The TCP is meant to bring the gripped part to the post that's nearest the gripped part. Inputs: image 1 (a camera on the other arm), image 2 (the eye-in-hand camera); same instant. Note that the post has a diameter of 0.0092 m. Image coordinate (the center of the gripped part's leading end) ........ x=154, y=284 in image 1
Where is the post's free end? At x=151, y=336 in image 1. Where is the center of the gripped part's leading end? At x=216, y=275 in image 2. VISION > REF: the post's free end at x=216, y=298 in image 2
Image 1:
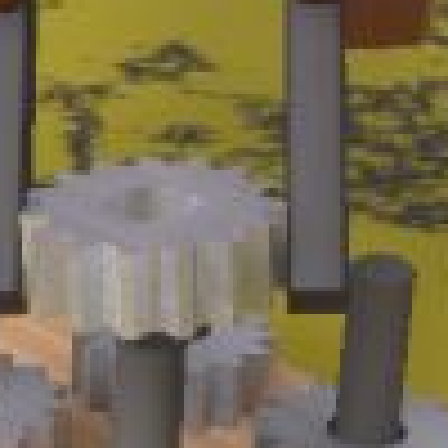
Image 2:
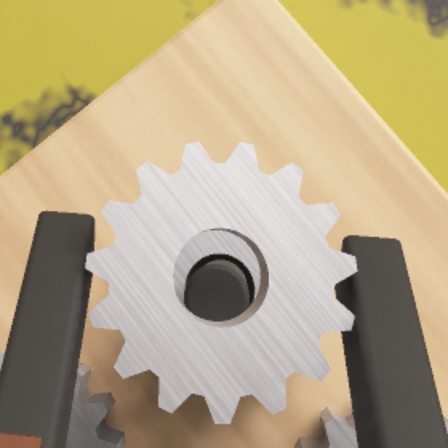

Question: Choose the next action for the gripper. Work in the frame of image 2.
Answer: Swing the gripped part's back end 4° left, pivoting on its leading end. Move the gripped part 3.3 mm toward the bottom of the picture. Then guide it straight on.
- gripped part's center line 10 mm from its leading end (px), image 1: x=152, y=210
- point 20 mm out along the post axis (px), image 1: x=159, y=192
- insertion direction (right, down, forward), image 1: [0.00, 0.91, 0.41]
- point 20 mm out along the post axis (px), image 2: x=213, y=306
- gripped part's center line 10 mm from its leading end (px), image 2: x=220, y=277
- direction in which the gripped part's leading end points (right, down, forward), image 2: [0.03, 0.26, 0.97]
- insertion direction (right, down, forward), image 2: [0.10, 0.25, 0.96]
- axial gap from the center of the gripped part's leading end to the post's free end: 8.9 mm
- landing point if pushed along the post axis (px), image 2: x=217, y=273
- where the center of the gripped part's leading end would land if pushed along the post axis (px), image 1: x=151, y=347
